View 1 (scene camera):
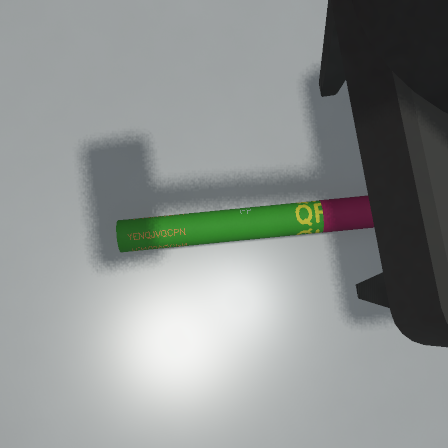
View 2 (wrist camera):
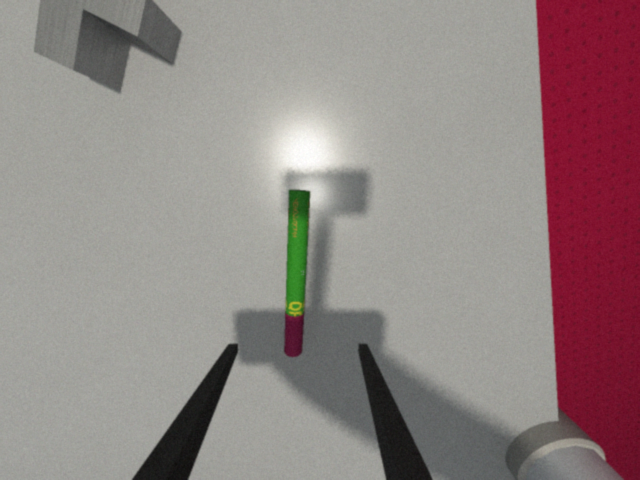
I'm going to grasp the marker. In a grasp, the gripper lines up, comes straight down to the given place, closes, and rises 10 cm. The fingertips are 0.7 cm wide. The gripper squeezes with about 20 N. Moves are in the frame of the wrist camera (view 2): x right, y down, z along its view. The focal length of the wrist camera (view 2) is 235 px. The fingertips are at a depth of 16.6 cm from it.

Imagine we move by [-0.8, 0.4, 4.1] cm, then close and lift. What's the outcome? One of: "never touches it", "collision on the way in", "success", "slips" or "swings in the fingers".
success

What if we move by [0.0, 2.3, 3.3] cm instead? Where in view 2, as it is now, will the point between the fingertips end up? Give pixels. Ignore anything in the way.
[302, 356]

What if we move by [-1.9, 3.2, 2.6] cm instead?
[277, 370]

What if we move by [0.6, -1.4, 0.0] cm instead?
[307, 326]

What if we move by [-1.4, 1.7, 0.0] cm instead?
[279, 371]
